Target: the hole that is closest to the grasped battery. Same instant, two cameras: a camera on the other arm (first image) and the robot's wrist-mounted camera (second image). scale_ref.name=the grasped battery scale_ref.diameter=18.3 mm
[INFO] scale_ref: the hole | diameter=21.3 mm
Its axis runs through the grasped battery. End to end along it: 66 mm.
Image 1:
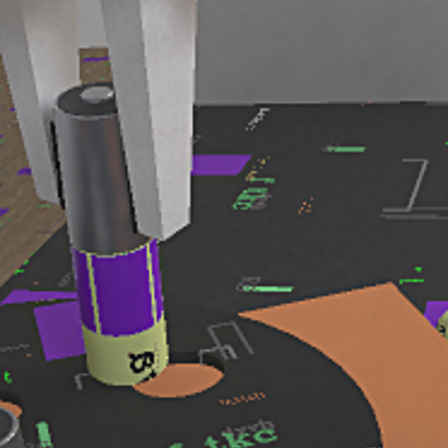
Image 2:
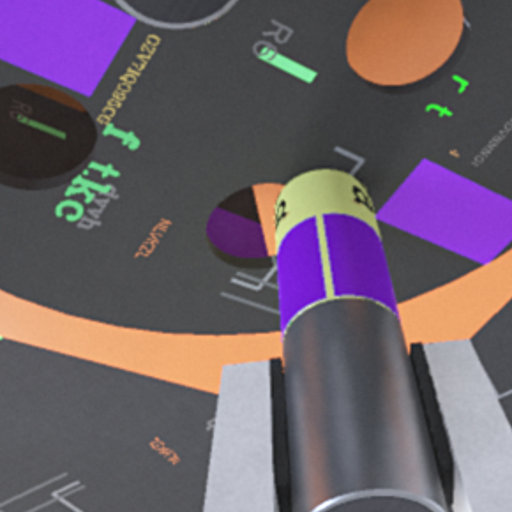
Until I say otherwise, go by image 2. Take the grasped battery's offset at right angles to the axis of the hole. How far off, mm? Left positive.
-12.0 mm

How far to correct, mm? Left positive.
12.0 mm

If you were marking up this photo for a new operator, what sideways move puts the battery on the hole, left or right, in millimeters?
Left, 12.0 mm

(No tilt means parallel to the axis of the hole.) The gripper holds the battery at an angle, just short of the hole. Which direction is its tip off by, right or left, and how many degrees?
Right, 6 degrees

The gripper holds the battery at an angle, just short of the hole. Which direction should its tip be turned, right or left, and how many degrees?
Left, 6 degrees

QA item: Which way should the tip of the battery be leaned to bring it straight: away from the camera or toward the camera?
The tip should be leaned 6° toward the camera.

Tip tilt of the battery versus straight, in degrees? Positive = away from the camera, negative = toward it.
+6°

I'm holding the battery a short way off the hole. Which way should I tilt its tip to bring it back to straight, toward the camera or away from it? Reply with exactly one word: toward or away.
toward

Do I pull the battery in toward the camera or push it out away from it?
Push it out away from the camera, 1.6 mm.

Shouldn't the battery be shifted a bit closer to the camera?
No

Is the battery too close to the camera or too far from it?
Too close
